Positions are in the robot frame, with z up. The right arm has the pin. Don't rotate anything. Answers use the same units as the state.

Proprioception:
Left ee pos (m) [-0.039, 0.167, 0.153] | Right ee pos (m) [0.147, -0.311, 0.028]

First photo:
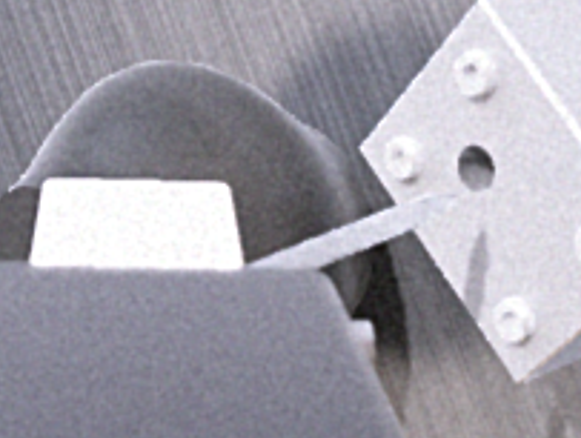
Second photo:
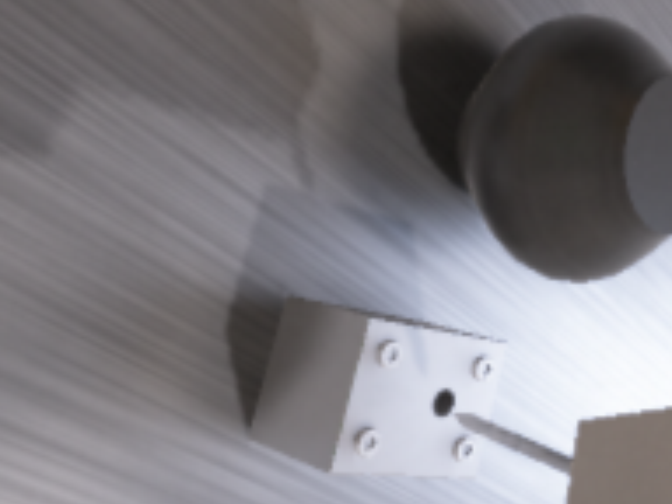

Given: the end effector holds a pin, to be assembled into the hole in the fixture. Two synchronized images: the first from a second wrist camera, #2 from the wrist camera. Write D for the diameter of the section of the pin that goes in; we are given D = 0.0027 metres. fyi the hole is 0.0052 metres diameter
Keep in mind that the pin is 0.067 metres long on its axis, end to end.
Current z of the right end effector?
0.028
